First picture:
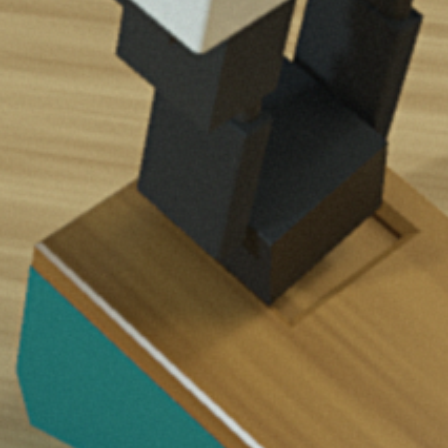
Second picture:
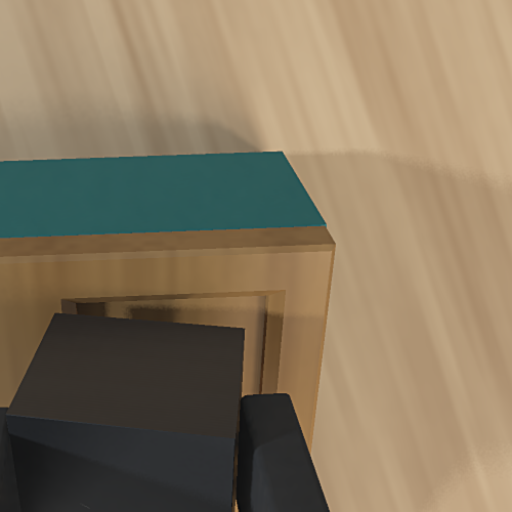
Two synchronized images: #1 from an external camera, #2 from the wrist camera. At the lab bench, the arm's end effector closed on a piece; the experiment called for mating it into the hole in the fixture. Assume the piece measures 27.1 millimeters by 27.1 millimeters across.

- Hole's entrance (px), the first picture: (289, 219)
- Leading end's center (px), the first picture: (269, 206)
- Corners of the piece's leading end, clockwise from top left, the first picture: (156, 205), (269, 110), (381, 206), (269, 306)
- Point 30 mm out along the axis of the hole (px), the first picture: (319, 104)
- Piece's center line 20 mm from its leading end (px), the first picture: (271, 145)
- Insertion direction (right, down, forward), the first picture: [-0.18, 0.67, 0.72]
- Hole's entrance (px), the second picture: (173, 383)
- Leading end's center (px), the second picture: (149, 394)
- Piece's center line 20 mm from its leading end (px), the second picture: (124, 499)
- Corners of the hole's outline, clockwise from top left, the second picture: (75, 309), (271, 301), (260, 448), (85, 456)
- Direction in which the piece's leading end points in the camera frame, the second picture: [0.18, -0.48, 0.86]
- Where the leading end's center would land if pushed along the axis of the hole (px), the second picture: (148, 374)
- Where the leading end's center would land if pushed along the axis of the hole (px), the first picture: (265, 223)
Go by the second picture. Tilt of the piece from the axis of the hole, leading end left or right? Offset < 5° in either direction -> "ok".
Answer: Right
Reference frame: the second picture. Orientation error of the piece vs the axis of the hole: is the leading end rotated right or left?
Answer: Right
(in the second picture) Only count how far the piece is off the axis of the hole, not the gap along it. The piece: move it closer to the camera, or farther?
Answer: Farther
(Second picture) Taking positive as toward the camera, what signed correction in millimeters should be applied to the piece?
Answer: -2.3 mm
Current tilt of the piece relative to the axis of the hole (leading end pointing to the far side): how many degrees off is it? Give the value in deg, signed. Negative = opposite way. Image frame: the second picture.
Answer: 0
